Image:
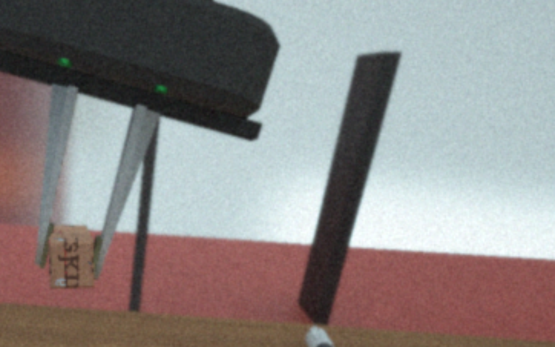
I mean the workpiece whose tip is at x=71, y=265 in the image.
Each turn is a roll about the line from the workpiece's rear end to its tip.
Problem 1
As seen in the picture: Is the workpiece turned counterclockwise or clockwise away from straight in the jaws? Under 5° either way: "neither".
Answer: Counterclockwise
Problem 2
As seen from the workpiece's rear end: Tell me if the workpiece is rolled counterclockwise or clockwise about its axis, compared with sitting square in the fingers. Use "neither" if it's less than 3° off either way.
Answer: Clockwise
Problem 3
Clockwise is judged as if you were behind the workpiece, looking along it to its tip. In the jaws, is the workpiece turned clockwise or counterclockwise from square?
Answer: Clockwise
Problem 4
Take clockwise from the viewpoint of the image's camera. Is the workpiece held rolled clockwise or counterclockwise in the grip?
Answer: Counterclockwise
